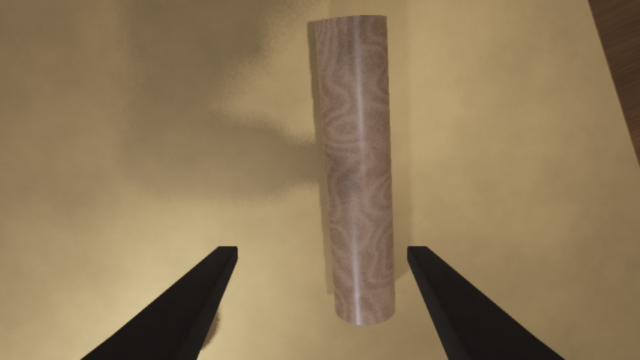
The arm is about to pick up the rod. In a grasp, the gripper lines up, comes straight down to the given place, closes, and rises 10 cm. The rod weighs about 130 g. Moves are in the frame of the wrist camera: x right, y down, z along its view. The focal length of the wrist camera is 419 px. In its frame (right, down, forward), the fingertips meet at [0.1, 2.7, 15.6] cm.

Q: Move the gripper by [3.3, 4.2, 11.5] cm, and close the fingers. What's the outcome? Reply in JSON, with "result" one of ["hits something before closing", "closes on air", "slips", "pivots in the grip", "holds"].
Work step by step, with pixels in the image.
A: Open fingertips: [323, 287] and [421, 287]
Their height above the table: 1.9 cm
Way in: clear.
The fingers overlap it by 2.1 cm from their tips.
Width at the pads: 3.9 cm
Once gripped, the pads press on it about 5° from head-on.
Weight: about 130 g
Center of mass: [358, 176], 7.5 cm horizontally from the middle of where it's gripped
The pads can hold that.
Answer: {"result": "holds"}

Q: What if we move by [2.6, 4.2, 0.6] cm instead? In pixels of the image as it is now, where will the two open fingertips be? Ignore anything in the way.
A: [308, 358] and [471, 358]

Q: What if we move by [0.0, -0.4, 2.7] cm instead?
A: [249, 233] and [394, 233]
